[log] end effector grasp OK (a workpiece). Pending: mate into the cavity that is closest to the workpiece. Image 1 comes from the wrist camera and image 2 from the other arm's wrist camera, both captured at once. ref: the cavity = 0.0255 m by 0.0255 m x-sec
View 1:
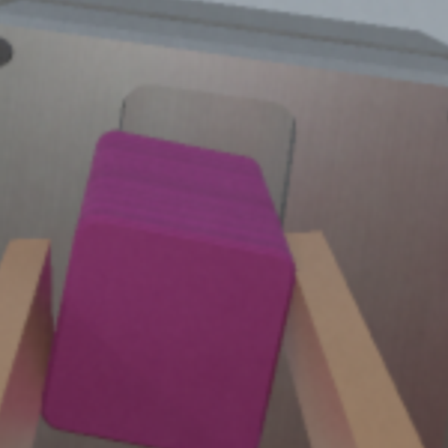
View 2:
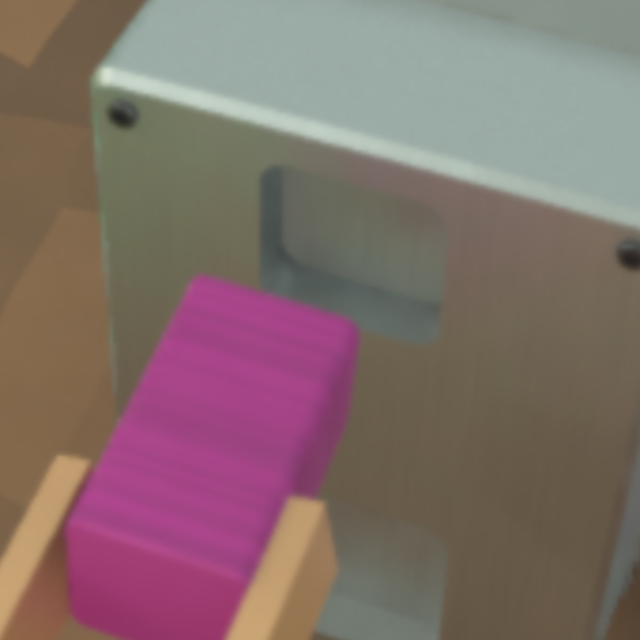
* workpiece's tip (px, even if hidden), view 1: [165, 223]
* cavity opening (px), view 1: [200, 179]
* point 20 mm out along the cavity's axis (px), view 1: [198, 213]
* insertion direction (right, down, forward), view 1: [0.03, -0.04, 1.00]
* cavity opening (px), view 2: [350, 256]
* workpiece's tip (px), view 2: [272, 351]
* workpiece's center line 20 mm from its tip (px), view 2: [216, 471]
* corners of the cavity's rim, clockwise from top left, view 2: [259, 157], [450, 210], [437, 351], [259, 298]
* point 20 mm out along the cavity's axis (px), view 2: [293, 362]
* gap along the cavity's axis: 16.9 mm
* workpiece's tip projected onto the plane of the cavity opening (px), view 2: [320, 263]
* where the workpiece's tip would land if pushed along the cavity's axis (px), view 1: [170, 194]
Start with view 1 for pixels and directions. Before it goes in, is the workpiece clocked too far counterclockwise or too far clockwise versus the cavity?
clockwise
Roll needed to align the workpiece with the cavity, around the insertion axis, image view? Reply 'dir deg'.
ccw 4
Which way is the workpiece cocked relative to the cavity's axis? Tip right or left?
left
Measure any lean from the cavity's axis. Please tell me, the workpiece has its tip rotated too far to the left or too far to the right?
Too far to the left.
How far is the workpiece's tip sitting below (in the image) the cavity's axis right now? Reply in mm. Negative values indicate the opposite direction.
+2.1
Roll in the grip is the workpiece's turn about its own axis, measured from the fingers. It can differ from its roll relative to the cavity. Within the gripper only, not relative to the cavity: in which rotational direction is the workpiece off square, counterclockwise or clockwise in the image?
Clockwise
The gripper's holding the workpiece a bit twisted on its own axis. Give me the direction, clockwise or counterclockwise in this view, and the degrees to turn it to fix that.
Counterclockwise, 13°
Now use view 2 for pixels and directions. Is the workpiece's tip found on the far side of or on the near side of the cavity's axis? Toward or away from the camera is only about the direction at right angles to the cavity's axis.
far side
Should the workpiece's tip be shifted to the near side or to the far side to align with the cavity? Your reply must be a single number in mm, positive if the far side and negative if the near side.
-3.8
